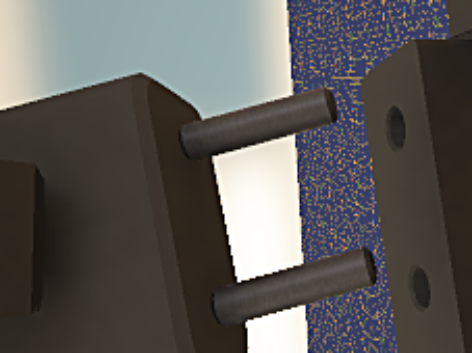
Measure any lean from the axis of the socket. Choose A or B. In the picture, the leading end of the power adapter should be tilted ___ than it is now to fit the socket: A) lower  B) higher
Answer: A

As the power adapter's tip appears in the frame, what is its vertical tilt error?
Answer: Tip tilted up

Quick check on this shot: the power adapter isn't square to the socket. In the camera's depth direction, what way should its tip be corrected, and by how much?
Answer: Away from the camera, 29.1°

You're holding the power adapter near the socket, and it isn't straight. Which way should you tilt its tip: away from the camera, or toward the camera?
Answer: away

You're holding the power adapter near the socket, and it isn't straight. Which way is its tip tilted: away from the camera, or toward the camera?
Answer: toward

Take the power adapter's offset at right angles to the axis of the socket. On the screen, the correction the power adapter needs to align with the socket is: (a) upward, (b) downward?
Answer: (b) downward

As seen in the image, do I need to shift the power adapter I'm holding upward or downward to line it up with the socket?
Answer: downward

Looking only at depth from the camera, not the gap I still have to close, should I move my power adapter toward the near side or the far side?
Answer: Toward the far side.

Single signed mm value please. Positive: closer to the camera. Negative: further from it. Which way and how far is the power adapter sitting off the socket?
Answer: 1

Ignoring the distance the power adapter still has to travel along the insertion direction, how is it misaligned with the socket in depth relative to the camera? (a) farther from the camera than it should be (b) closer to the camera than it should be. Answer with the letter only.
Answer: b
